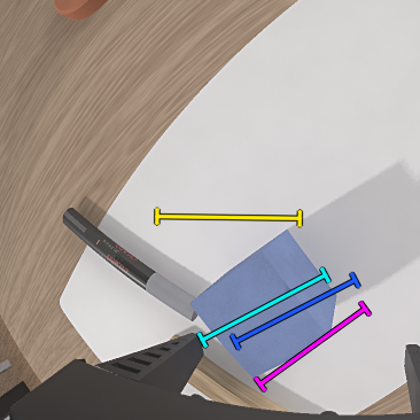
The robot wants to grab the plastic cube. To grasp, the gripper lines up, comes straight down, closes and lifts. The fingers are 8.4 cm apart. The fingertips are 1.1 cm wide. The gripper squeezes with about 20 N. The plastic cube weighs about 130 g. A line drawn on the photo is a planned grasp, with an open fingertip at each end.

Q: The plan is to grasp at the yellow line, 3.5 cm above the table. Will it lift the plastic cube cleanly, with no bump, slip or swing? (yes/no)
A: no
